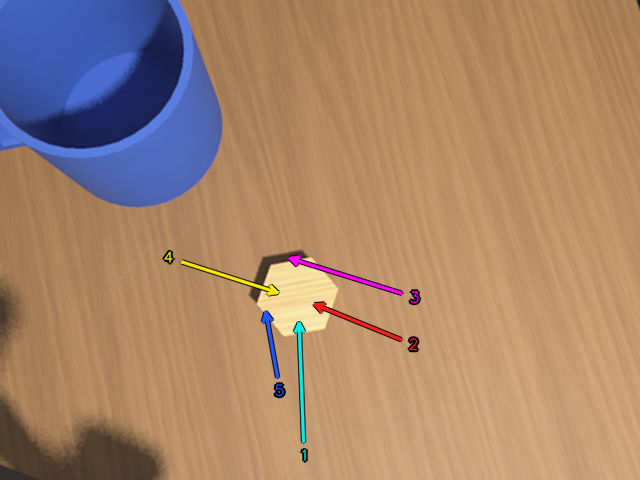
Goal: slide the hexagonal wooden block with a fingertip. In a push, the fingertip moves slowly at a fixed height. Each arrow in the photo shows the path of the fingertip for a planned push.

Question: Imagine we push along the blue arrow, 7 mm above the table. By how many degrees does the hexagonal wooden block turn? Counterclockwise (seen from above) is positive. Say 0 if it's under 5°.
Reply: -35
